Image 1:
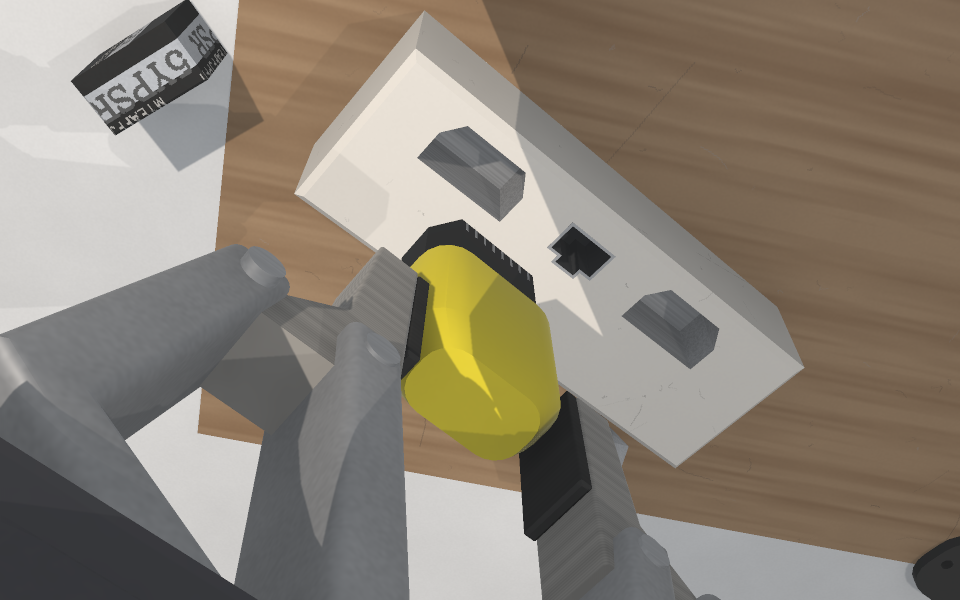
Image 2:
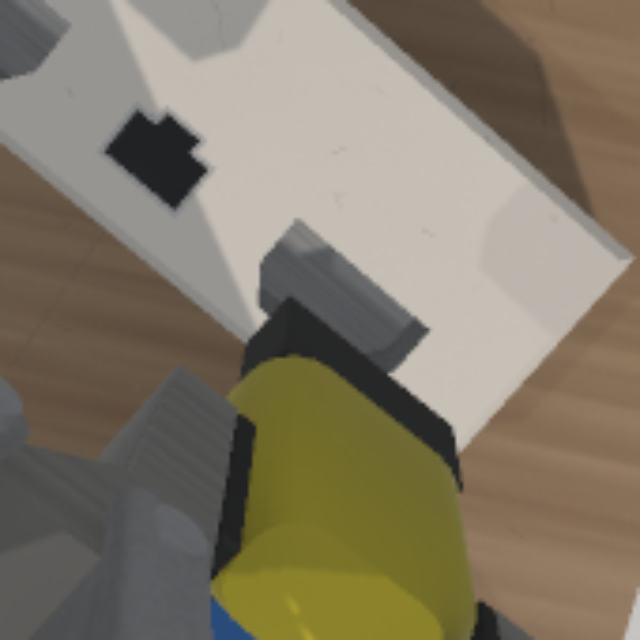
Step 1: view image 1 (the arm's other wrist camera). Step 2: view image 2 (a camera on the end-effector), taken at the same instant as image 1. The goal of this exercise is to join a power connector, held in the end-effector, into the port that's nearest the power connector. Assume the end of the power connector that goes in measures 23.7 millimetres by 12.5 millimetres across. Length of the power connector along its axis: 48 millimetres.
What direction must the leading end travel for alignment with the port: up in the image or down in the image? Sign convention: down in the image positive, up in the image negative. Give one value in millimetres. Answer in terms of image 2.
-1.6

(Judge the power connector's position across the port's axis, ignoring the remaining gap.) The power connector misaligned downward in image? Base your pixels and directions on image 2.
Yes

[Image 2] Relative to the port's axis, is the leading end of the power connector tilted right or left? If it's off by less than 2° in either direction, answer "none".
none

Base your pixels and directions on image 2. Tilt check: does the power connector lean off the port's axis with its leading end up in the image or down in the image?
up

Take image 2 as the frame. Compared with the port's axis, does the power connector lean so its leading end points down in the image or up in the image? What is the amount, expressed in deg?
8.3° up

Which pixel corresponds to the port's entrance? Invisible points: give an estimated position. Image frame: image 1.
[477, 170]

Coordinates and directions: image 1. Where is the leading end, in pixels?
[475, 272]

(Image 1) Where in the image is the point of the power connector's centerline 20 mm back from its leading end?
[474, 318]

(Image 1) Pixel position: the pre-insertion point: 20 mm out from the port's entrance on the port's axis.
[476, 211]

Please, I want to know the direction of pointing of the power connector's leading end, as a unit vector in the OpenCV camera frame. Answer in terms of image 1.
[0.00, -0.40, 0.92]

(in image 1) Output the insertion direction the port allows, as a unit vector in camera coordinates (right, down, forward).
[0.02, -0.53, 0.85]

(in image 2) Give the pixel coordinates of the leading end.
[335, 401]

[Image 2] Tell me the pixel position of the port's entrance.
[334, 310]

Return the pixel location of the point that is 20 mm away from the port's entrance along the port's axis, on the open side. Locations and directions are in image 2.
[335, 338]

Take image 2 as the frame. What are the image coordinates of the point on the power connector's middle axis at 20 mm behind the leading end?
[334, 476]

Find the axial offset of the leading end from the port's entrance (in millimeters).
47.4

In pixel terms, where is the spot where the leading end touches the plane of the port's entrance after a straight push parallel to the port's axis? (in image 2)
[331, 321]

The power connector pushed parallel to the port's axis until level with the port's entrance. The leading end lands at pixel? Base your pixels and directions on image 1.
[479, 163]
